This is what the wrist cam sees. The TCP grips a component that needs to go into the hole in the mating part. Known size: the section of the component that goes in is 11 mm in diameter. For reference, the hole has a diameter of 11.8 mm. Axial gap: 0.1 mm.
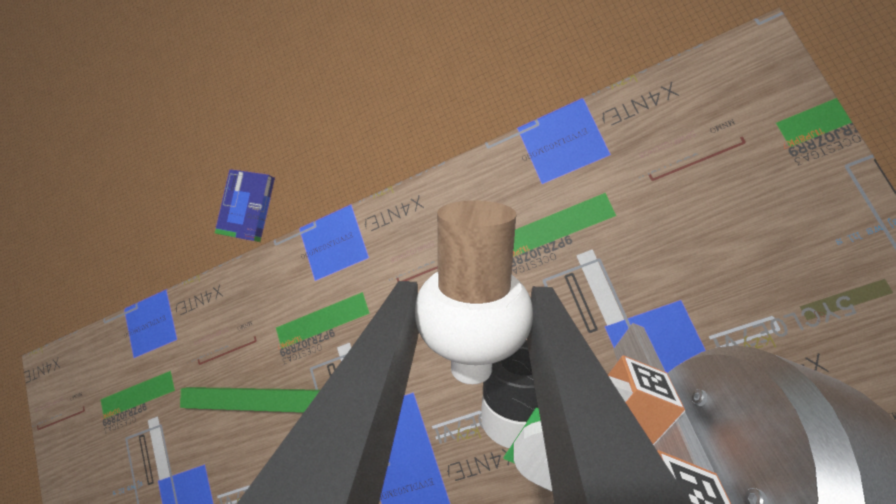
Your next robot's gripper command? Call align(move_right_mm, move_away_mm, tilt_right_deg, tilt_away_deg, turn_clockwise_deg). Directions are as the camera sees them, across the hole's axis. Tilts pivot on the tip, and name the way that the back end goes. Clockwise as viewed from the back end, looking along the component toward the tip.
align(13.5, 6.8, 0, 0, 0)
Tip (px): x=471, y=370
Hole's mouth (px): x=521, y=360
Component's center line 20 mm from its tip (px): x=473, y=308
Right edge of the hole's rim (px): x=542, y=362
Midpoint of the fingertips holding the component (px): x=473, y=309
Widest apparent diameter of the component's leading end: 38 px
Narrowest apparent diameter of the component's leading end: 26 px
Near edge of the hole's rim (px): x=521, y=374
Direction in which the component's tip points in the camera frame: [0.01, 0.91, 0.42]
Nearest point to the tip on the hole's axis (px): x=521, y=360
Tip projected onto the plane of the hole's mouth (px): x=471, y=371
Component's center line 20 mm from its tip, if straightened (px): x=473, y=308
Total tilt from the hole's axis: 0°
